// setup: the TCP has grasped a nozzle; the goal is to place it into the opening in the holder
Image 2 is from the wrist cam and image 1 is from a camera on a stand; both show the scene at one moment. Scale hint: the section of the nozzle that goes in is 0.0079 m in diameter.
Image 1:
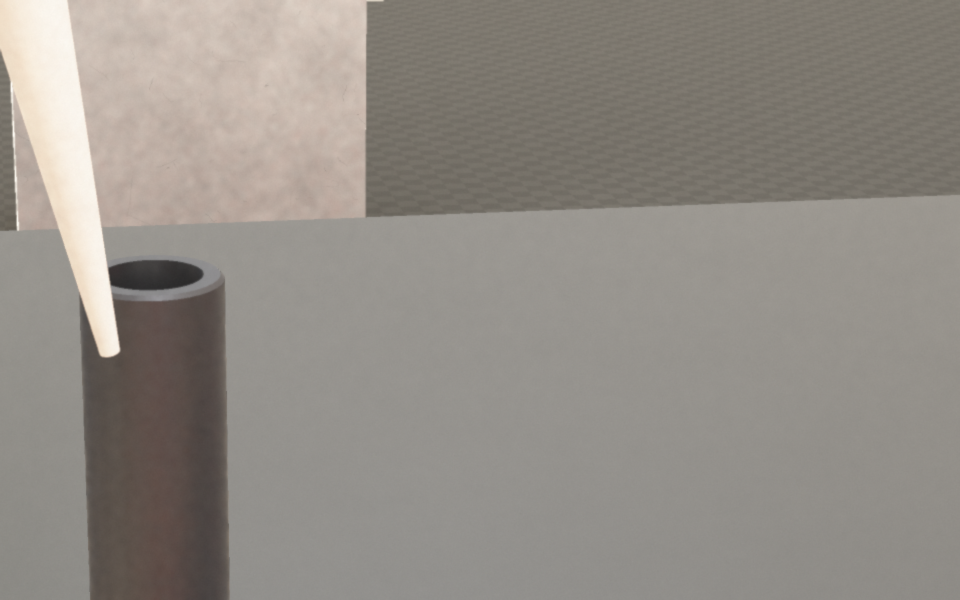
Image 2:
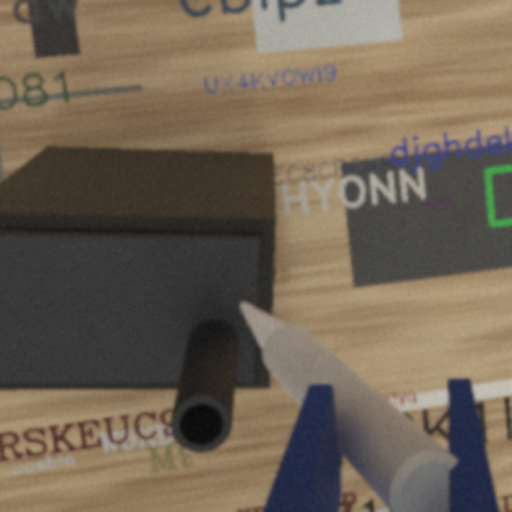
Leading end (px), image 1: (109, 351)
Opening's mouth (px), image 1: (151, 274)
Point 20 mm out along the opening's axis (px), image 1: (146, 63)
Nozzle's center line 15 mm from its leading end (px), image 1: (69, 182)
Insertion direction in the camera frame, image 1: [-0.02, 0.95, 0.31]
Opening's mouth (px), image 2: (201, 424)
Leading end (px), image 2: (243, 305)
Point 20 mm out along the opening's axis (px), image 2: (195, 462)
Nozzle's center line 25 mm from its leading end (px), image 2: (266, 328)
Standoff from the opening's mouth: 2.7 mm
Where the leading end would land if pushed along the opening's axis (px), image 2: (243, 302)
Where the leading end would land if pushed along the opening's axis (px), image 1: (110, 383)
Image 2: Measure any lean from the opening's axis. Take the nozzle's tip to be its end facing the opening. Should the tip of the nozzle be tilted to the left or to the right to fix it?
The tip should be tilted to the right.
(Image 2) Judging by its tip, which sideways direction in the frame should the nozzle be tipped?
Right
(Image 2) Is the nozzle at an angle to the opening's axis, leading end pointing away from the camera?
Yes
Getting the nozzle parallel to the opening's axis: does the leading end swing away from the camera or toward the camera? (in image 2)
Toward
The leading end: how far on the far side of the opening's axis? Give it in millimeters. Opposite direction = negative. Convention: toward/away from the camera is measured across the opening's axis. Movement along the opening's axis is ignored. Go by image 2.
-28.7
